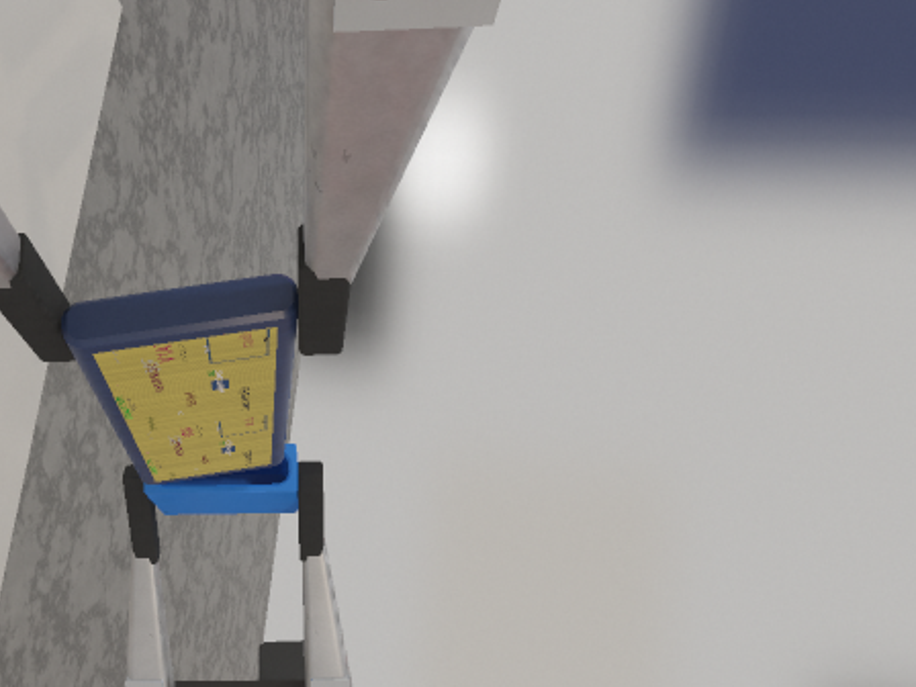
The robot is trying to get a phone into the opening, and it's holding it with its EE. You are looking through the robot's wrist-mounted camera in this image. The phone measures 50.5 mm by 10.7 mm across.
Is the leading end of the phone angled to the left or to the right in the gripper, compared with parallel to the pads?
Left

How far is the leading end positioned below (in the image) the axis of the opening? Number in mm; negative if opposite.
+4.5

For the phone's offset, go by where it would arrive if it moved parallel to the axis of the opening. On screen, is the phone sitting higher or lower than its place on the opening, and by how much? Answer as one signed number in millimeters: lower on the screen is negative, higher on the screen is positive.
-4.5 mm

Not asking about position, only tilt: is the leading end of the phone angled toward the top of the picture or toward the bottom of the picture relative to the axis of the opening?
Down

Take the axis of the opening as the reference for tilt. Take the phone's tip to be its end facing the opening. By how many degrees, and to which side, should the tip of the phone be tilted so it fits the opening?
3° to the right

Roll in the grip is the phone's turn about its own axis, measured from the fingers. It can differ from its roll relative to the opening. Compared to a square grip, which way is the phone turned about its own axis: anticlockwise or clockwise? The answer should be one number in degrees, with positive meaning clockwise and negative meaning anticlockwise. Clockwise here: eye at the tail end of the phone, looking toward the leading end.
-9

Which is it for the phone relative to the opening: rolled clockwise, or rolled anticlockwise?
Anticlockwise

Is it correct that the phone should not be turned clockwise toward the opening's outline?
No
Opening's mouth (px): (220, 468)
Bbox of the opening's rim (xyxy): [152, 451, 288, 485]
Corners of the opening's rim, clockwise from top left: (153, 454), (288, 451), (288, 483), (152, 485)
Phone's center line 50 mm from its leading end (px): (202, 416)
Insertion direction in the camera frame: [0.05, 0.29, 0.95]
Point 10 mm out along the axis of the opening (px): (218, 462)
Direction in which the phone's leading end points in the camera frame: [0.00, 0.32, 0.95]
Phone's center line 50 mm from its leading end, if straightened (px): (194, 421)
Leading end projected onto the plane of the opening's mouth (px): (219, 480)
